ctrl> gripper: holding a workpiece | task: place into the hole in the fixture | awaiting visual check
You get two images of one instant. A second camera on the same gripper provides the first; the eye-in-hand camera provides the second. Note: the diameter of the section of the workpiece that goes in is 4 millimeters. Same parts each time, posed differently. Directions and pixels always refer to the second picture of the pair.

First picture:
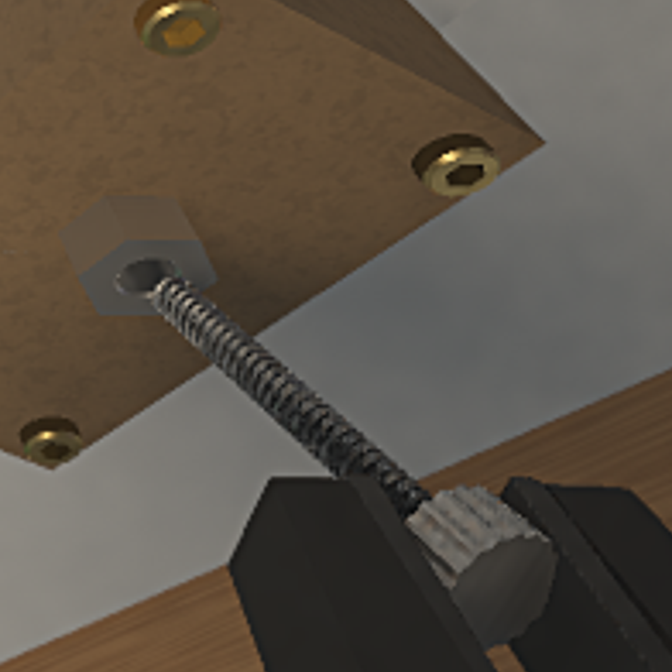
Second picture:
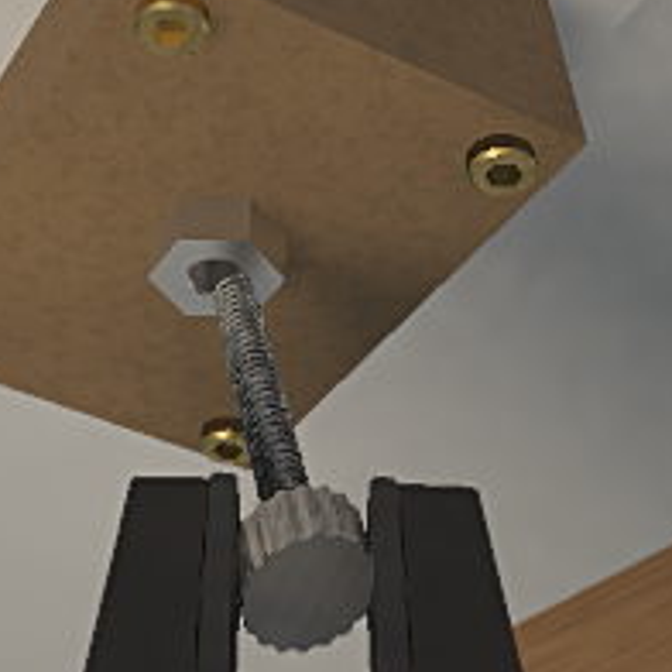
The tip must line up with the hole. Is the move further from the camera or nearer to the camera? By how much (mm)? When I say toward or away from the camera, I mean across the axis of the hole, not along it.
0.5 mm nearer
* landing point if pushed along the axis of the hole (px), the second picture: (234, 283)
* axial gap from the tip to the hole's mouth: 1.0 mm

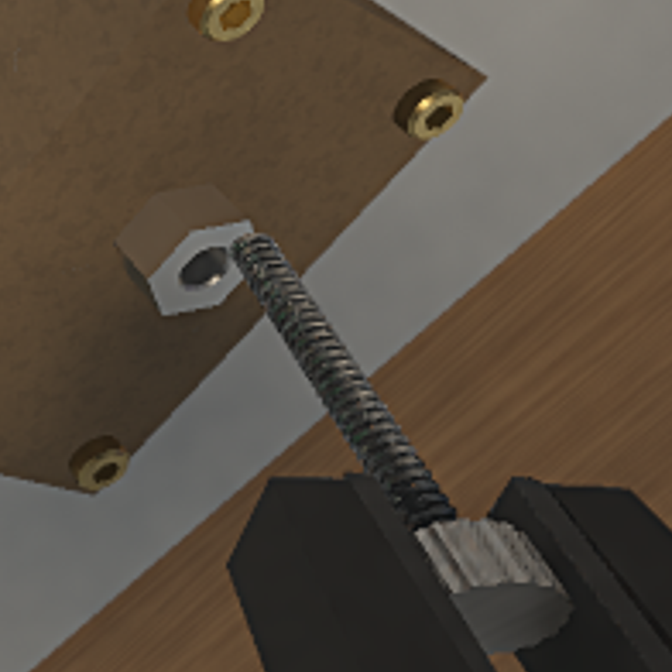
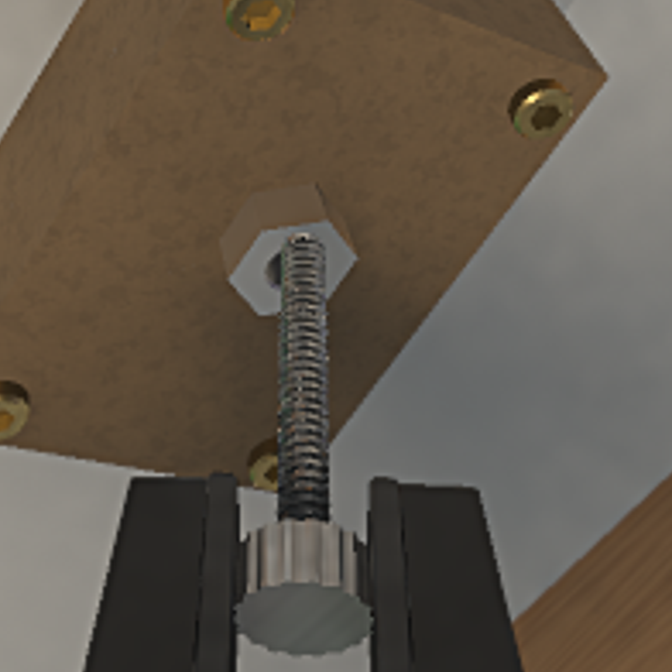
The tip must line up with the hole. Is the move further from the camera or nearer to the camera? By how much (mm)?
6.2 mm further
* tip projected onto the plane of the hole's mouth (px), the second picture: (294, 218)
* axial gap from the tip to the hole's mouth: 3.2 mm

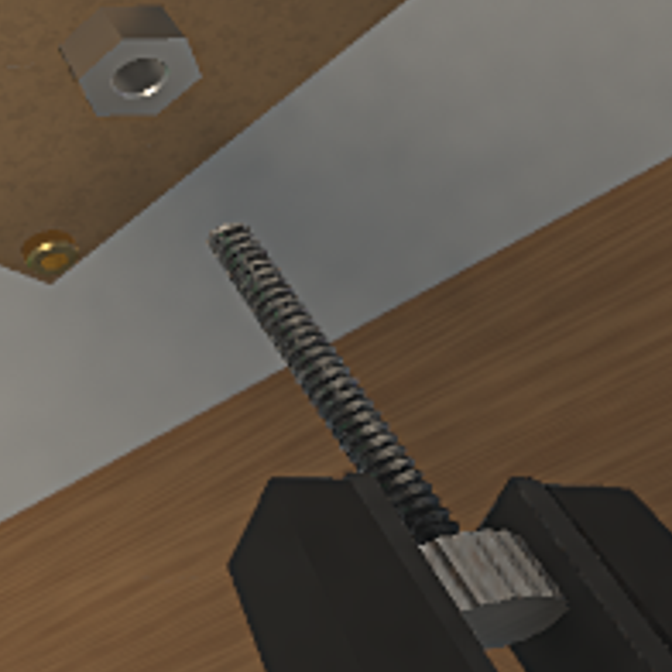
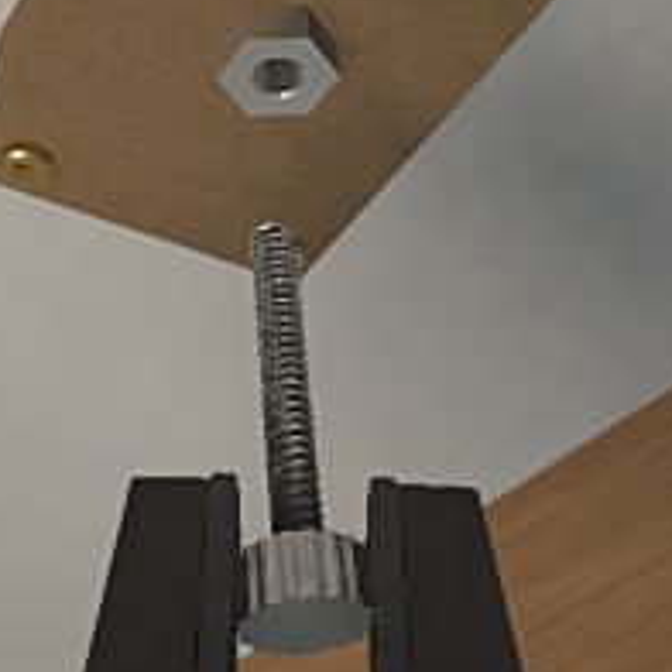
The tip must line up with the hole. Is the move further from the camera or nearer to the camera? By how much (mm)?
0.7 mm nearer
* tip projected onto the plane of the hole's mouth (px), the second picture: (268, 83)
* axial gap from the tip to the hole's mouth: 17.3 mm

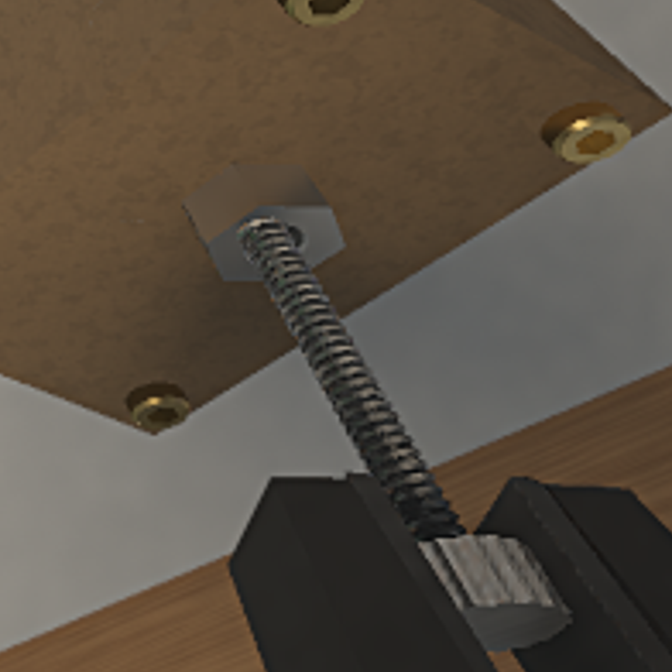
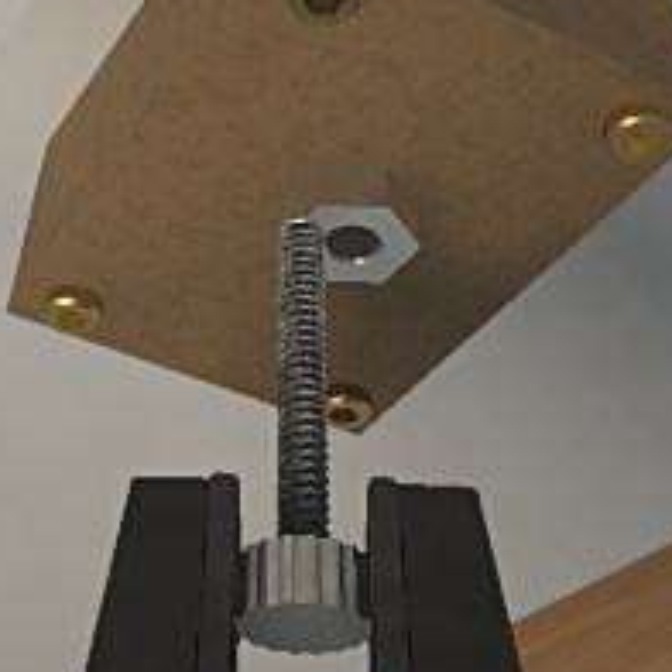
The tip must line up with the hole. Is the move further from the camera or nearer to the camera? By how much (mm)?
6.0 mm further
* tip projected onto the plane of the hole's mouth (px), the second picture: (301, 202)
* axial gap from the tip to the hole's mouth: 2.7 mm
